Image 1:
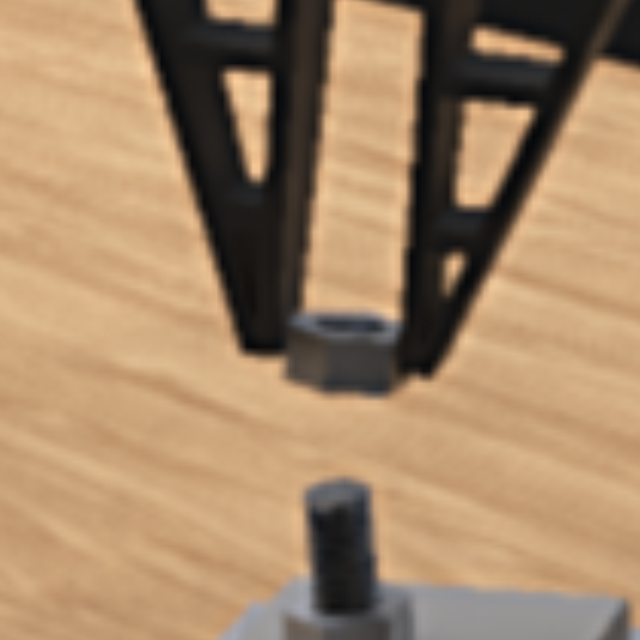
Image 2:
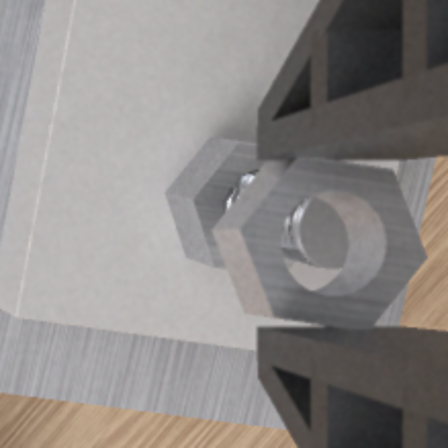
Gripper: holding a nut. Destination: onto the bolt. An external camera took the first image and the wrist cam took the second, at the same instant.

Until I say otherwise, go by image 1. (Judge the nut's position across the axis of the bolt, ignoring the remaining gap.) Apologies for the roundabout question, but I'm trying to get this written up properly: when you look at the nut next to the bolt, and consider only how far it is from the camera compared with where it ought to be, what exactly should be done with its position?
Move it closer to the camera

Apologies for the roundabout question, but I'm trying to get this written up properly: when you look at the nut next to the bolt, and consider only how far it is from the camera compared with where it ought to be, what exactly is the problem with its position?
It's too far from the camera

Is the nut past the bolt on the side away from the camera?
Yes

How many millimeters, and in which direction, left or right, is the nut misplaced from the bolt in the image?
3 mm, right

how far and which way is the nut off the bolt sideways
3 mm right

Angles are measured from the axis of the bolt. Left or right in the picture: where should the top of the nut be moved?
Left

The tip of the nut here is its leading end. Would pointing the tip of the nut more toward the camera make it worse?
Yes
